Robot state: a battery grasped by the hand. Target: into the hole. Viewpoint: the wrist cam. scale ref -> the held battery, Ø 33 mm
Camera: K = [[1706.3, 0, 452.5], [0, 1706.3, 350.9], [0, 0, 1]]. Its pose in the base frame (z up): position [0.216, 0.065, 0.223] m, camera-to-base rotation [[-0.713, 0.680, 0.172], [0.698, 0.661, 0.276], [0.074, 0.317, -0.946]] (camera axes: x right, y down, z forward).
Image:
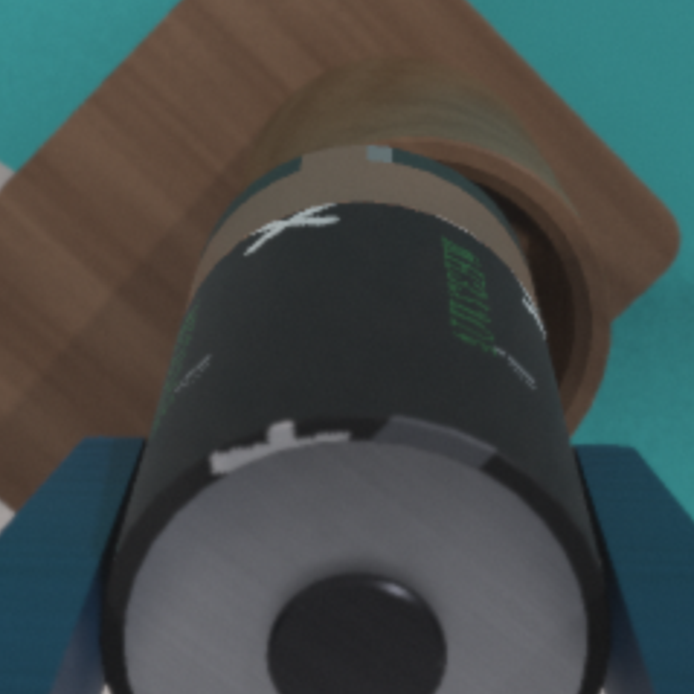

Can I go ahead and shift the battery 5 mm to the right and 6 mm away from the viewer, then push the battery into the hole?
No. Swing the battery's tail end 2° to the right and 4° toward the viewer, pivoting on its tip. Then make that move, and slide it straight in.
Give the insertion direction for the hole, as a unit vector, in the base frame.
[0.00, 0.00, -1.00]
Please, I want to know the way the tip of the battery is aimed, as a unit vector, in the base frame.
[-0.07, -0.03, -1.00]
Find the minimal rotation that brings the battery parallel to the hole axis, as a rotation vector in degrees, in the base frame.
[2, -4, 0]
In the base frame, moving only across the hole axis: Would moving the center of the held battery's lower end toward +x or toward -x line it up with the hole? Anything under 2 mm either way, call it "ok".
ok
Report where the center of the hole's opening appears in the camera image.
(416, 333)
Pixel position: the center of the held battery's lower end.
(363, 308)
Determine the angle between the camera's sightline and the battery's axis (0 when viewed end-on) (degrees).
21°
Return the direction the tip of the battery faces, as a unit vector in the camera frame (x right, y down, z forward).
[-0.04, -0.38, 0.92]
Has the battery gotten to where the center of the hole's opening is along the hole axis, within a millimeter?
No
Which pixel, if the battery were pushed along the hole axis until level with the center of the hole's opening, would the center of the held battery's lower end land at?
(361, 284)
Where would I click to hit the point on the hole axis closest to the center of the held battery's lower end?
(420, 358)
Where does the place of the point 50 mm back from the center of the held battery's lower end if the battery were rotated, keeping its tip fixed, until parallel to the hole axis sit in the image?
(381, 518)
